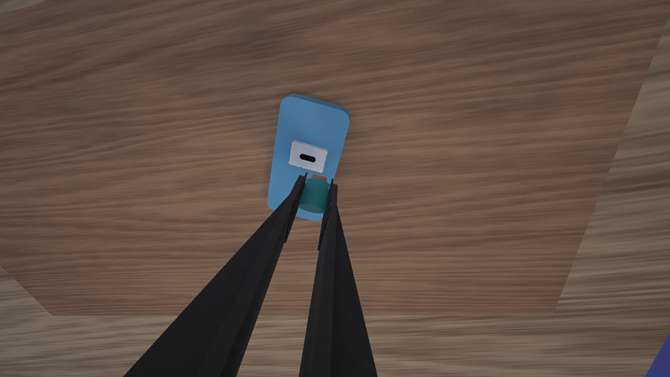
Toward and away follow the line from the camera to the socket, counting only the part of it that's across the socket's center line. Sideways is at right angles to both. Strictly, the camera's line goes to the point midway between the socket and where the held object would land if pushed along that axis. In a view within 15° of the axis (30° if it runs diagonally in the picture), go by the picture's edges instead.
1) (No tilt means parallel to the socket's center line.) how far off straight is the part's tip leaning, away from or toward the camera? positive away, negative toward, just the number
+2°
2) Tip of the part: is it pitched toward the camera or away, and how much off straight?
Away, 2°
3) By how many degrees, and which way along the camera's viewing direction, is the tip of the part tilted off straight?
2° away from the camera
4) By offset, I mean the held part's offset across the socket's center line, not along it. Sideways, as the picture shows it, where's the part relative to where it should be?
Too far right
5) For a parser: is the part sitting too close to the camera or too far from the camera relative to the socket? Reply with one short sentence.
It is too far from the camera.
